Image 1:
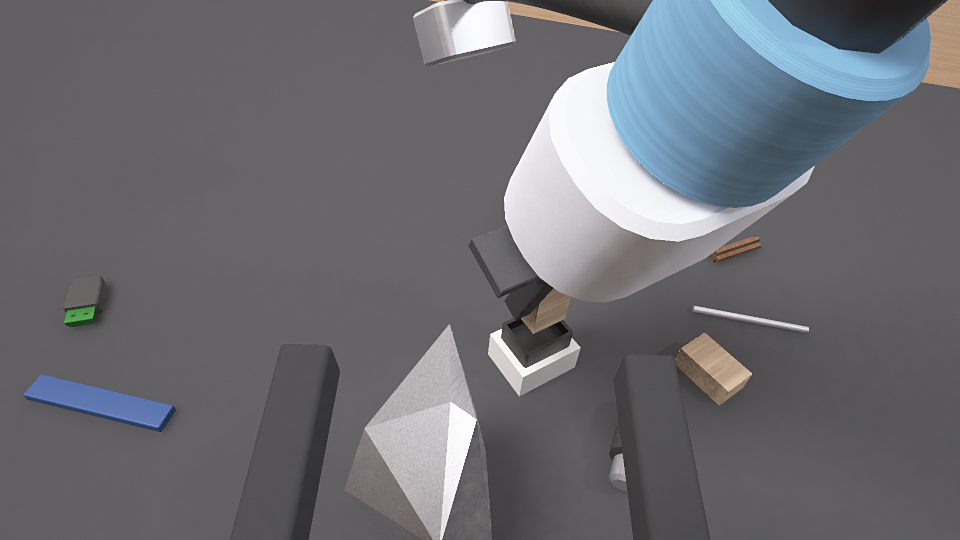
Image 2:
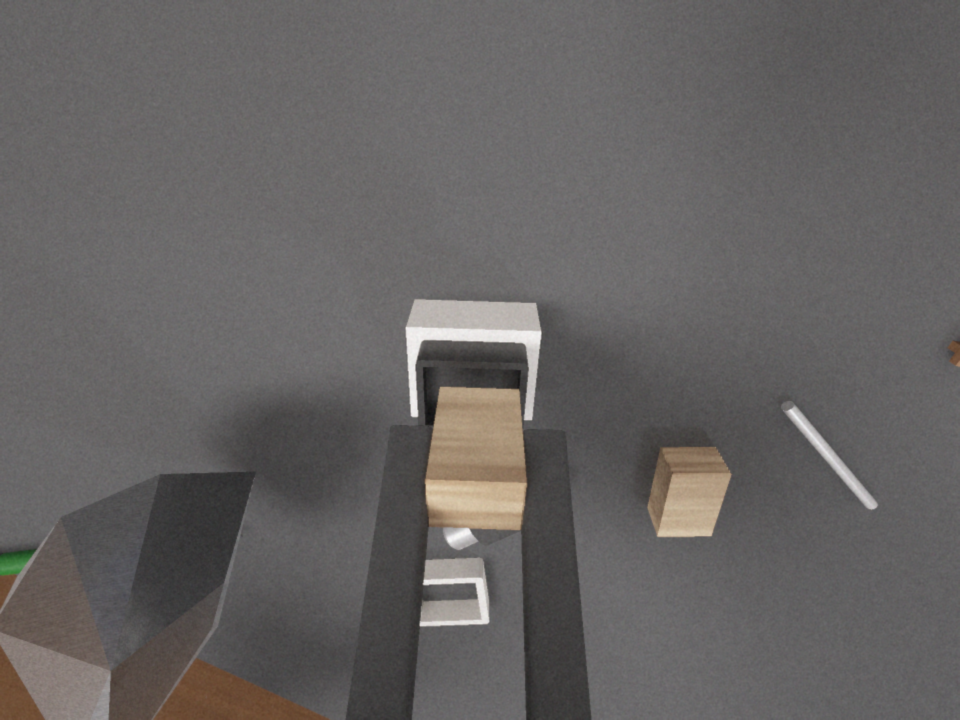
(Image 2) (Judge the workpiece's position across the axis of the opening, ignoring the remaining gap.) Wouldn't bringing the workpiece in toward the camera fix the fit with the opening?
No
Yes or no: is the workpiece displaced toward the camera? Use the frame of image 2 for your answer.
Yes
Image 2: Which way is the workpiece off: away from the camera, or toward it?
toward
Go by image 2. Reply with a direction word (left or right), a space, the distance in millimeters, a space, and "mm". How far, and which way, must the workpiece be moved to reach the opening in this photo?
left 2.1 mm
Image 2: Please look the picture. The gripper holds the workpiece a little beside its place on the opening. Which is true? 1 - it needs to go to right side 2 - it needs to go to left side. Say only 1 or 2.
2
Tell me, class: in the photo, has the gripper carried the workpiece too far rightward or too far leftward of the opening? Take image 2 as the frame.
It has carried it too far rightward.
